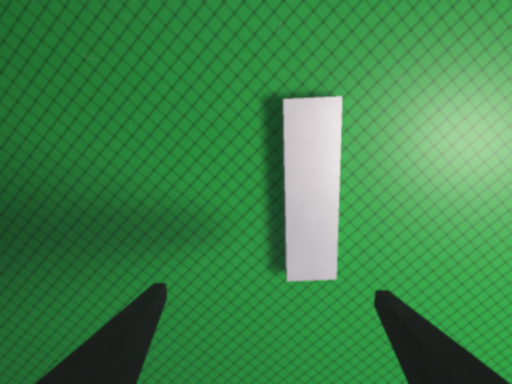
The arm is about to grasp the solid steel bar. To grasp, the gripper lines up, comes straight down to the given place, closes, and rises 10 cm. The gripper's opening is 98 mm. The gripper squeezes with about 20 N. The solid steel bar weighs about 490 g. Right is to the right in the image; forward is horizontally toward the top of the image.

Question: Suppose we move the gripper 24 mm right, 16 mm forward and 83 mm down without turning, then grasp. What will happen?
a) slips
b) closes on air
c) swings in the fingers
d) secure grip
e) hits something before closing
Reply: d

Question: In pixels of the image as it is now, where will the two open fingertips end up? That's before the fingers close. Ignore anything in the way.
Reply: [230, 201] and [369, 206]

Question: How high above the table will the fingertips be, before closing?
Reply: 3 mm

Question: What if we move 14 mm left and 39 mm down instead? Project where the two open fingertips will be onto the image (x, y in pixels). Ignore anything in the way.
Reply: [159, 251] and [327, 257]

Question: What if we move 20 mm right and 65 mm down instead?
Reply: [222, 233] and [369, 238]

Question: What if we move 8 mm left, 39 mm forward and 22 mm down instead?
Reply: [156, 197] and [352, 203]

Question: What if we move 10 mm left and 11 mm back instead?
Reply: [148, 310] and [351, 316]
